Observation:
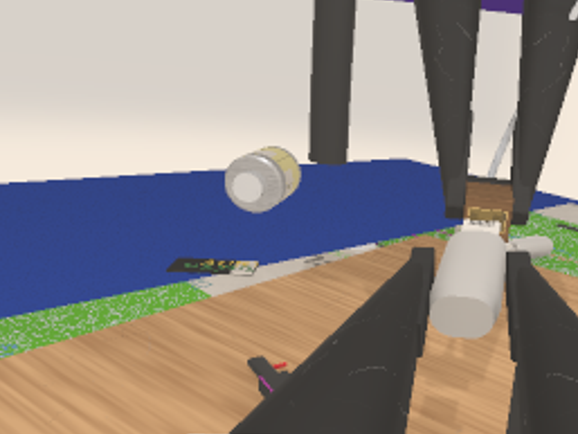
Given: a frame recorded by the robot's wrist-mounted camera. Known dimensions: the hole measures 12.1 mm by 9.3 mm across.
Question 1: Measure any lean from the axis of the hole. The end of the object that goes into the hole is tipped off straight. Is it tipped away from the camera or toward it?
toward
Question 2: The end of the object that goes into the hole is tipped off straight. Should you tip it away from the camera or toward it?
away
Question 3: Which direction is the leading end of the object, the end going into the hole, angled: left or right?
right
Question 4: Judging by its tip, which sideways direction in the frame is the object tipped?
Right
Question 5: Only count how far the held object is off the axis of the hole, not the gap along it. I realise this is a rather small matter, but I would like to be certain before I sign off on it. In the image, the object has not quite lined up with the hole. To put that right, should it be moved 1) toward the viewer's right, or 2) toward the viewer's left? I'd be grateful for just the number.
1
